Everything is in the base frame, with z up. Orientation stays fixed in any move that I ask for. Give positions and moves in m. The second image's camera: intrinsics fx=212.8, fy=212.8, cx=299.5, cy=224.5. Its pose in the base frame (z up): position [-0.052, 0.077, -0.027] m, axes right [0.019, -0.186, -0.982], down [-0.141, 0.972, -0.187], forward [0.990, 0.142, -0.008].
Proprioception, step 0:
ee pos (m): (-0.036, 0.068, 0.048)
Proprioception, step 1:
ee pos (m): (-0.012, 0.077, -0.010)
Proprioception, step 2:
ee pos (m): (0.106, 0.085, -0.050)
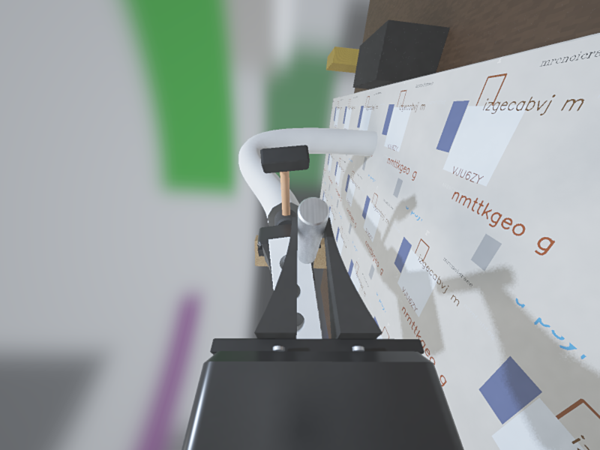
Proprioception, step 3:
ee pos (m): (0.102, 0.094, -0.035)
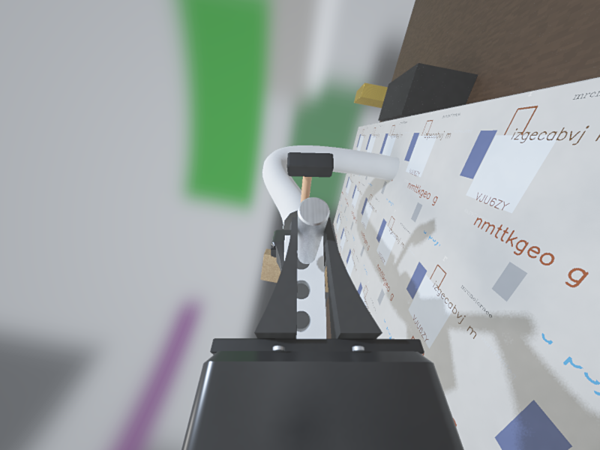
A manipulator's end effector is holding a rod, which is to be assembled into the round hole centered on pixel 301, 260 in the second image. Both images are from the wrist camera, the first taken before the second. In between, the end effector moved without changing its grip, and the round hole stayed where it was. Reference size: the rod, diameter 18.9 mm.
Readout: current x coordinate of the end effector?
0.102 m
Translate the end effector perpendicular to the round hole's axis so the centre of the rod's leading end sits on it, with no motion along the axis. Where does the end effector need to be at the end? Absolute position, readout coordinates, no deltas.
(0.100, 0.098, -0.030)
